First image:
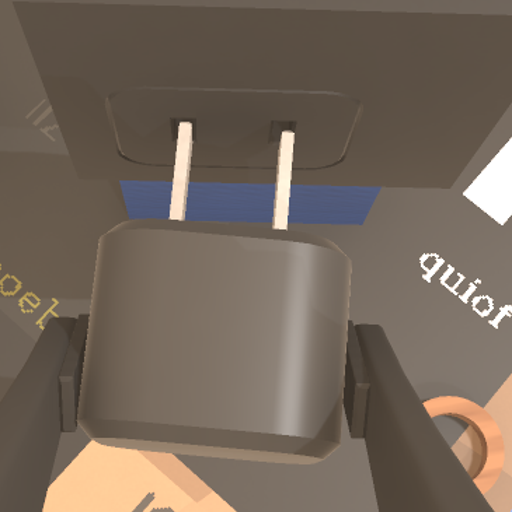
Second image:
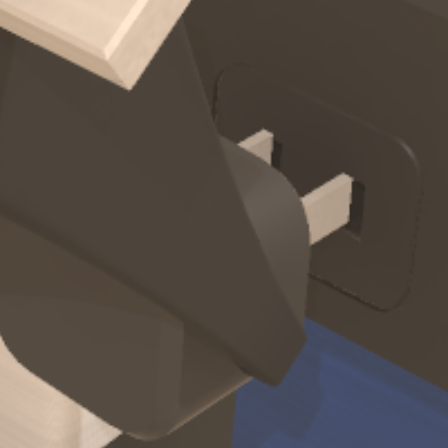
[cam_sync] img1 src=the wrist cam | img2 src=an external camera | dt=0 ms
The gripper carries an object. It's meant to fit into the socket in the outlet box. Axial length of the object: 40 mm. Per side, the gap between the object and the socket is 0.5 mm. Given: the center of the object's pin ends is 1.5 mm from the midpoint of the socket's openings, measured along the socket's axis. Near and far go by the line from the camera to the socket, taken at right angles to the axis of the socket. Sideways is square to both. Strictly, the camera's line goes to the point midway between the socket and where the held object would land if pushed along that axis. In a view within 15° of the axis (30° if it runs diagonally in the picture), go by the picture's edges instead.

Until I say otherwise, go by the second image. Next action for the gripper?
Swing the object's back end 2 degrees down in the image and 4 degrees closer to the camera, pivoting on its tip. Shift the object 1.5 mm down in the image and 2.5 mm farther from the camera. Then guide it straight in.
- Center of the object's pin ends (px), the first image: [236, 134]
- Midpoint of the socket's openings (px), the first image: [232, 132]
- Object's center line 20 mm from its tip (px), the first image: [222, 287]
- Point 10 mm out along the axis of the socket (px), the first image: [231, 205]
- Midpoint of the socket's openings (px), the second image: [310, 187]
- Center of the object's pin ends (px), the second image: [307, 173]
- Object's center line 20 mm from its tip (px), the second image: [195, 241]
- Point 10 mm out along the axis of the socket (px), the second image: [260, 220]
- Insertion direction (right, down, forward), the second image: [0.60, -0.30, 0.74]
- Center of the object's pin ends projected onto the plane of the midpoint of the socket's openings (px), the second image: [315, 168]
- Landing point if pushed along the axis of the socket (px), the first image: [236, 123]
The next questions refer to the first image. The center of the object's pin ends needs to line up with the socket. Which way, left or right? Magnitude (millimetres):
0.5 mm left
